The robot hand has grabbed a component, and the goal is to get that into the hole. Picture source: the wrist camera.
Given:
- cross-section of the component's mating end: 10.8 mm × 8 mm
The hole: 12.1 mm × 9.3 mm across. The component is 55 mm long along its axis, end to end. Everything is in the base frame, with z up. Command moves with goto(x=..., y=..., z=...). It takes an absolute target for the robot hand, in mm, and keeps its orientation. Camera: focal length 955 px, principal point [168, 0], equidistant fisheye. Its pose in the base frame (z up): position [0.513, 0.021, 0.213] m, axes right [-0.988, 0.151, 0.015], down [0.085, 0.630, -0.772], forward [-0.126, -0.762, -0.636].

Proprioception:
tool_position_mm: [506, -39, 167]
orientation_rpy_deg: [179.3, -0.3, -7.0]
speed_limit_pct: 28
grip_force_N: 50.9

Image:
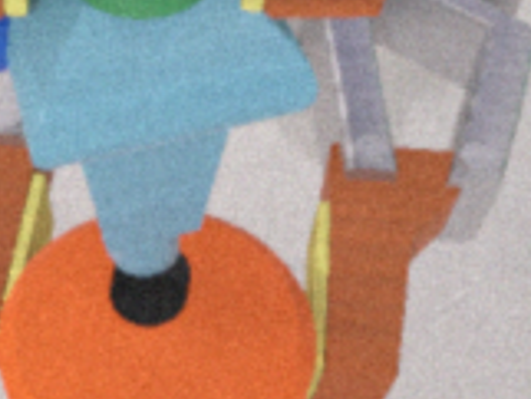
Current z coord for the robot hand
167

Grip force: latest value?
50.9 N
